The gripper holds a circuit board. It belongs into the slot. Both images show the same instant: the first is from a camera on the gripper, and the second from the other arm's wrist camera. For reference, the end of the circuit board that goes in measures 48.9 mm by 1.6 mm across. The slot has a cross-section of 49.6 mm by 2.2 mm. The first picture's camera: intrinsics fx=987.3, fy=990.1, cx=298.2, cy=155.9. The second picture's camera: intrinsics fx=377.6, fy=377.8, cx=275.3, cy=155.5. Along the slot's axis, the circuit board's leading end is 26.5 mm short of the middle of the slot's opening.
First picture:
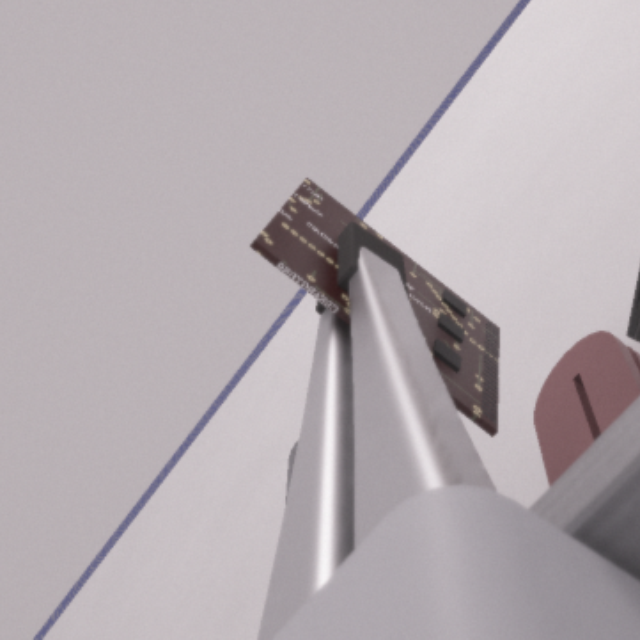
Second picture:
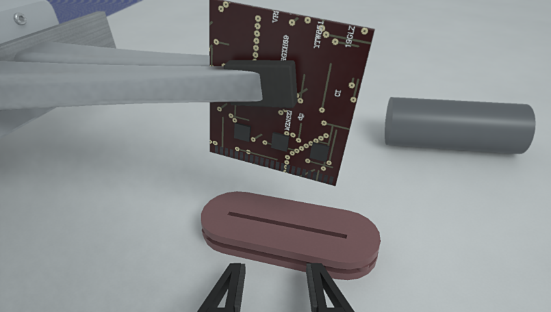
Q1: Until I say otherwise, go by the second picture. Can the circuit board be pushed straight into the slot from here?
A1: Not yet. Tilt the circuit board's back end 7° to the left and 2° away from the viewer, pivoting on its leading end. Shift the circuit board 5.2 mm to the right and 2.2 mm toward the viewer. Then slide it straight in.
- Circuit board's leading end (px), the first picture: (497, 376)
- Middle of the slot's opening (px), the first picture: (596, 433)
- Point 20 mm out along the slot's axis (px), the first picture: (521, 379)
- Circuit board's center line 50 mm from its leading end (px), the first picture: (302, 224)
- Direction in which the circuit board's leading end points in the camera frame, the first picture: [0.79, 0.61, -0.03]
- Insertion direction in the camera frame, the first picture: [0.81, 0.58, 0.08]
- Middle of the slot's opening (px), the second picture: (285, 224)
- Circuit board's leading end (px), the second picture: (271, 167)
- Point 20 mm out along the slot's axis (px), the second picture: (285, 185)
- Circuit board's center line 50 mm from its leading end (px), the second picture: (286, 32)
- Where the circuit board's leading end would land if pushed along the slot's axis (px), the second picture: (272, 220)
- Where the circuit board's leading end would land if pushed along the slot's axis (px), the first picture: (599, 450)
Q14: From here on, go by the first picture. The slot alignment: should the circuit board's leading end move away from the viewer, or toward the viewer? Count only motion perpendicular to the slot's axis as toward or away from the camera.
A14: Away
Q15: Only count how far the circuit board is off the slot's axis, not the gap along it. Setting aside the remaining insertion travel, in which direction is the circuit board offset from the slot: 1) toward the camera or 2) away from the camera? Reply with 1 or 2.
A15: 1
